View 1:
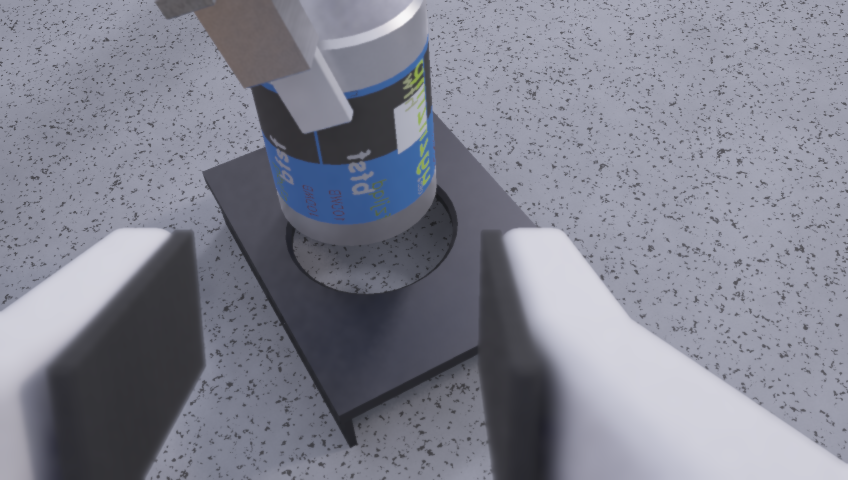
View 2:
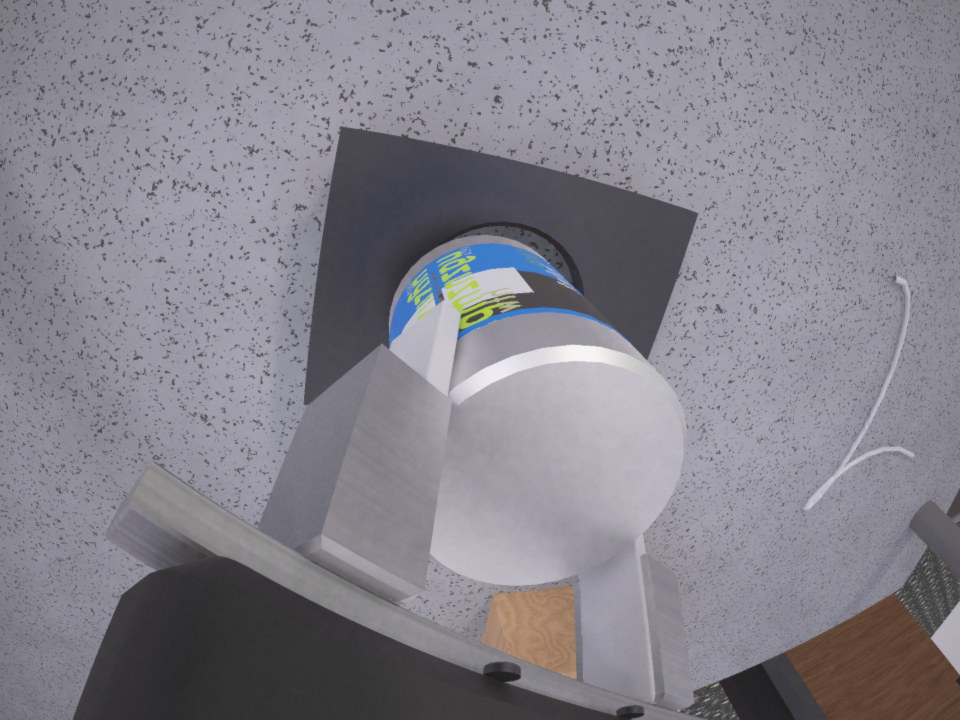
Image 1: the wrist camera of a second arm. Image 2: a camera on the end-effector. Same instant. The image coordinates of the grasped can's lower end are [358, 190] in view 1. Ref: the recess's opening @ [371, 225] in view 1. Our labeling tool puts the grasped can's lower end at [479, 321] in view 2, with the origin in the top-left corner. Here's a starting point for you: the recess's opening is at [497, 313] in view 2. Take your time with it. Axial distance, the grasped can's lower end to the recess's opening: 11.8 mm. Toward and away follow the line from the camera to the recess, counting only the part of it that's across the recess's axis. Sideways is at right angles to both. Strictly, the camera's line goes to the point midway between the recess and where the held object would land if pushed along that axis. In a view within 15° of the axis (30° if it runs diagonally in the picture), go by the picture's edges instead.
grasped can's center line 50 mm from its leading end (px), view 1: [342, 88]
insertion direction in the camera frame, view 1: [0.05, 0.65, 0.76]
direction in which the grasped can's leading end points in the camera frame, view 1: [0.05, 0.67, 0.74]
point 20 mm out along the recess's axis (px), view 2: [510, 335]
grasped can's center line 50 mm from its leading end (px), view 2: [511, 393]
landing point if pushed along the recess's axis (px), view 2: [473, 309]
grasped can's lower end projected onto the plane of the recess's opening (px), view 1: [361, 211]

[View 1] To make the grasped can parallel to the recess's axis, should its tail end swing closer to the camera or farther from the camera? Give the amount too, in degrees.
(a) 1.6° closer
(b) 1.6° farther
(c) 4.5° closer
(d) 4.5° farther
a

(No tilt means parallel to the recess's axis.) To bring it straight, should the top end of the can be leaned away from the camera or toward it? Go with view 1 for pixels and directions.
Lean it 1.6 degrees toward the camera.

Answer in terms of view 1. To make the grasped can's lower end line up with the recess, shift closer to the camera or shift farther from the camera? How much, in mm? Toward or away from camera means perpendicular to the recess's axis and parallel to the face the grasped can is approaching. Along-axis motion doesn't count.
closer, 8.6 mm

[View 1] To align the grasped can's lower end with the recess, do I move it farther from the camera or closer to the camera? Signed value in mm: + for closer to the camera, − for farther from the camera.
8.6

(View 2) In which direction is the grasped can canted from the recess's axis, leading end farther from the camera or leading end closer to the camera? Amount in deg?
farther, 1.3°

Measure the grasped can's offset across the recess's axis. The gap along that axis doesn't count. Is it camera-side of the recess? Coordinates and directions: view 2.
Yes.

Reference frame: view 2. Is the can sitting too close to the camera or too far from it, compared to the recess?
Too close
